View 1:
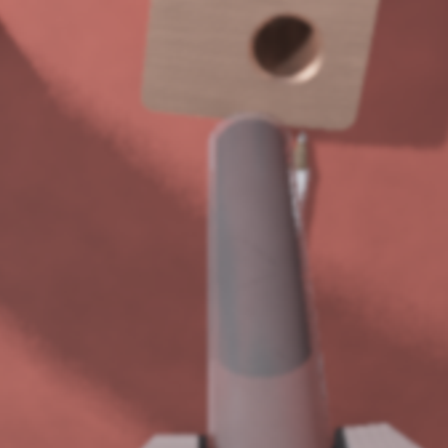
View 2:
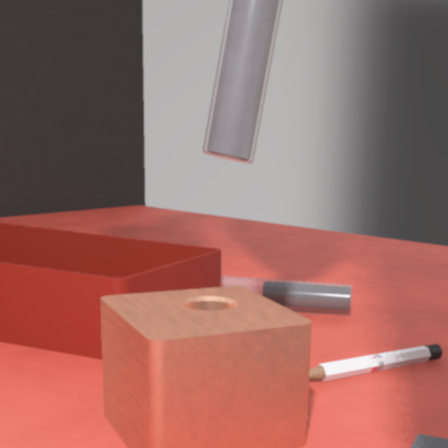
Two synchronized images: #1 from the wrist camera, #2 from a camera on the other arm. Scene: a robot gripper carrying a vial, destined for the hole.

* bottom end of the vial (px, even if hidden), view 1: (250, 141)
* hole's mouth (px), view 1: (286, 49)
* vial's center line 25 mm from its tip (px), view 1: (255, 211)
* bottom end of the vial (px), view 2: (227, 158)
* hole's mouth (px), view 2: (209, 302)
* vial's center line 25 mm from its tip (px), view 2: (239, 95)
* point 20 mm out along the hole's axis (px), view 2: (209, 257)
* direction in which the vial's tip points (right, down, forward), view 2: [-0.20, 0.97, 0.12]
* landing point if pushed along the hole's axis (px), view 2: (225, 310)
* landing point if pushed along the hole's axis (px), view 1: (241, 47)

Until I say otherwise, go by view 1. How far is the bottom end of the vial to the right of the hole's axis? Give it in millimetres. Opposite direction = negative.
-14.2

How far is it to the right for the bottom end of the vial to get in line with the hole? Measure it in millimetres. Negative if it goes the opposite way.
14.2

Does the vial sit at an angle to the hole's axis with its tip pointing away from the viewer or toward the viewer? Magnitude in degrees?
10.8° toward

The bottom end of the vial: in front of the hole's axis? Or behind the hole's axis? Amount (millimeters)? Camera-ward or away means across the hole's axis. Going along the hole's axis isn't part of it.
3.1 mm in front

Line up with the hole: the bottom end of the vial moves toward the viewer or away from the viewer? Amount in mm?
3.1 mm away

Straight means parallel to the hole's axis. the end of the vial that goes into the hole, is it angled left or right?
right

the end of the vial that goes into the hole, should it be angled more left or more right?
left

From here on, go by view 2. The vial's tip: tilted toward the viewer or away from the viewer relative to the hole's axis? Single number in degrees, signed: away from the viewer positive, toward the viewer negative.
-5.7

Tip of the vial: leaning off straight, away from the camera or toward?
Toward
